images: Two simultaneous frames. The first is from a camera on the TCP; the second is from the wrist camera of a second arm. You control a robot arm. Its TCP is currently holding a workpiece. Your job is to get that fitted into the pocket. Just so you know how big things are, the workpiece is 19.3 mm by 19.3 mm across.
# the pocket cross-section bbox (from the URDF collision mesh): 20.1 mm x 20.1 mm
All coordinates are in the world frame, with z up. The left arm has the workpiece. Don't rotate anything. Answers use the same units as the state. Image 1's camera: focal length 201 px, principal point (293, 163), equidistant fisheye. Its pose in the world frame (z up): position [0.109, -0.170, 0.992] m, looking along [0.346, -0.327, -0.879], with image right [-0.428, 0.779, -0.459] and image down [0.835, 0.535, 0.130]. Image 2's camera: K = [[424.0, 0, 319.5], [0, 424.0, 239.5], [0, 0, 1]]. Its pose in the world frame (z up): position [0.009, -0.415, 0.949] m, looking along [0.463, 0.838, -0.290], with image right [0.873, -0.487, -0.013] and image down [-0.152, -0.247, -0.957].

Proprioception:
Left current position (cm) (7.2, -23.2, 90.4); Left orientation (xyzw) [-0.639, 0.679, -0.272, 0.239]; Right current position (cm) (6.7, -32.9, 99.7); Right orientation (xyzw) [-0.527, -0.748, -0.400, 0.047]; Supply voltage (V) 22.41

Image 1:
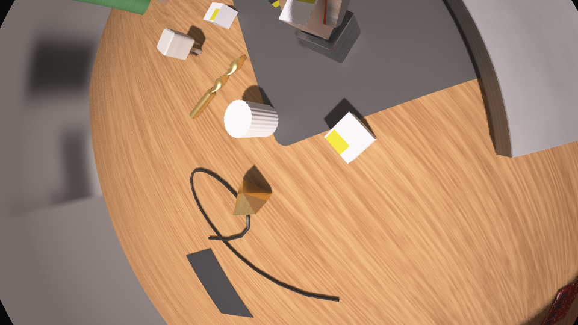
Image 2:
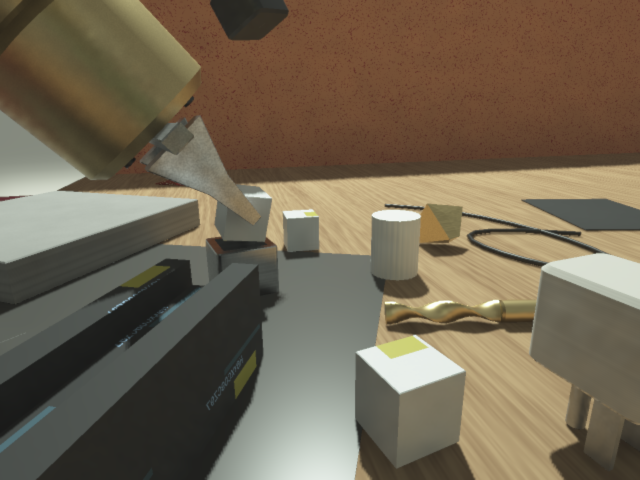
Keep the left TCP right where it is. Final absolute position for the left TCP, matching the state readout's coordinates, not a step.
(7.2, -23.2, 90.4)
